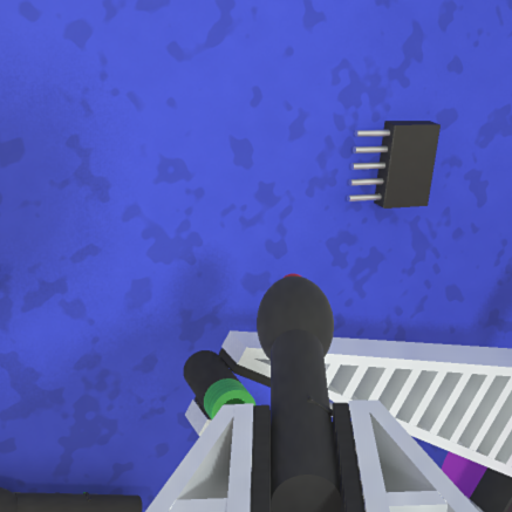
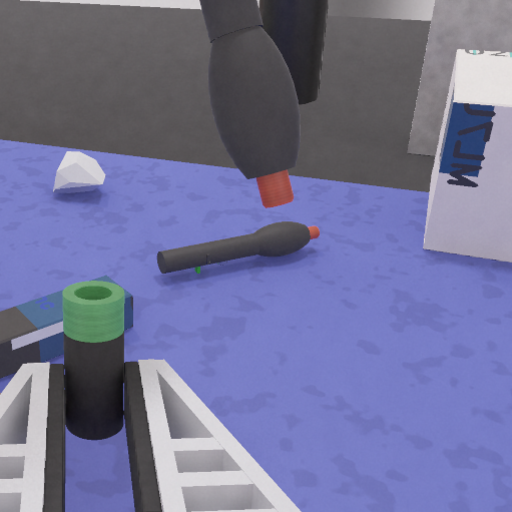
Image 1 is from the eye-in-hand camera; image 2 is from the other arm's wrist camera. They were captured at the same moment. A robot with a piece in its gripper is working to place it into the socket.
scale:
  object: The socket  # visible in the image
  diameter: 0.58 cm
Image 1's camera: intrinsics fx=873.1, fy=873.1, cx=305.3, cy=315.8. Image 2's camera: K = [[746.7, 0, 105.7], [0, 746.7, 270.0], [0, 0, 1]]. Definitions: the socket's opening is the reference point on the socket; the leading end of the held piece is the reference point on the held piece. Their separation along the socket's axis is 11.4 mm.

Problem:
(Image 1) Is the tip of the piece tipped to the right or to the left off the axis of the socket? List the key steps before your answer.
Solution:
Tip at (292, 284)
50 mm back along its center line: (301, 429)
If it were straight, that would be at (422, 386)
The difference has a component of 112.2 px to the left
At about 6.66 px/mm, that's 112.2 / 6.66 = 16.8 mm
Its rear end leans asin(16.8 / 50) = 20° that way, so its tip points to the right
=> right

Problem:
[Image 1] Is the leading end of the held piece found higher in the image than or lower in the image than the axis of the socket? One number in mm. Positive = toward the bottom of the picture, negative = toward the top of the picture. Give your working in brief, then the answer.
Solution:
Tip at (292, 284), socket at (234, 411)
Gap along the axis ≈ 11.4 mm
Pushed straight in, it lands at (272, 268)
Its miss has a component of 136.9 px toward the top of the picture
Scale that way ≈ 4.56 px/mm
Offset = 136.9 / 4.56 = 30.0 mm
=> -30.0

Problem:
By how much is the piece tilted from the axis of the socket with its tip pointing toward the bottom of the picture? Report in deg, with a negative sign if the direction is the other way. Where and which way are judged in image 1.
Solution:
-6
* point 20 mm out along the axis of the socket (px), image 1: (266, 454)
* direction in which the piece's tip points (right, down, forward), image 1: [-0.04, -0.43, 0.90]
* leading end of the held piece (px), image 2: (279, 204)
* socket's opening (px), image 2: (93, 292)
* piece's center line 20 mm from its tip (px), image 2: (248, 82)
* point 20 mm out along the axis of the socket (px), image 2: (92, 165)
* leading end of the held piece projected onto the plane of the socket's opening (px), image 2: (273, 270)
